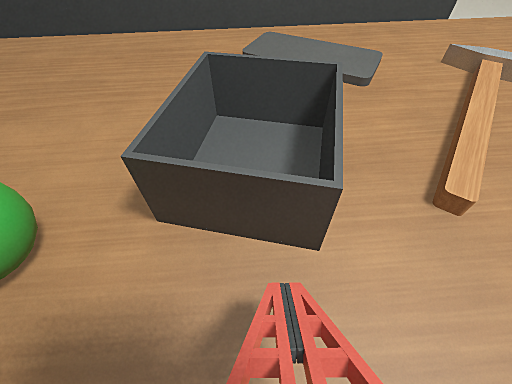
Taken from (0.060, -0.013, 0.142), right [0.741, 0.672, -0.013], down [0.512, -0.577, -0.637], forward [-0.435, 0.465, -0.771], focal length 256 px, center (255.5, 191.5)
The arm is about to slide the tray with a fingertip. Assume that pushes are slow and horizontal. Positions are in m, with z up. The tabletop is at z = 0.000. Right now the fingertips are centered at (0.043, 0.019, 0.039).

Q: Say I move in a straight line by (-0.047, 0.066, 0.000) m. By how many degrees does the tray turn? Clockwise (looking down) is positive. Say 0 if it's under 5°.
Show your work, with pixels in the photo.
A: The push goes from (284, 288) to (290, 151).
In the photo, it goes mostly up.
The center of mass is at (254, 145). Projected to the push's height, it's at (254, 126).
The push's line passes right of the center of mass.
Pushing up, right of the center of mass, turns it counterclockwise.
Answer: -15

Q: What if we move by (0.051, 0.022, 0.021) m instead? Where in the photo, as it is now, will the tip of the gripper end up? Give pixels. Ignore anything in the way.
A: (478, 325)

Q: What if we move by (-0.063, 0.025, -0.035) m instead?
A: (228, 213)

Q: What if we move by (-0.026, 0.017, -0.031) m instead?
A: (262, 254)

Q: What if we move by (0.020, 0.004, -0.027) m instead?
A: (321, 332)

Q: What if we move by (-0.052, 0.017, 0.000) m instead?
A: (224, 196)

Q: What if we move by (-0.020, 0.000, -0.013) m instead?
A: (249, 269)

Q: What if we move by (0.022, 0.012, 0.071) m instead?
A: (461, 177)
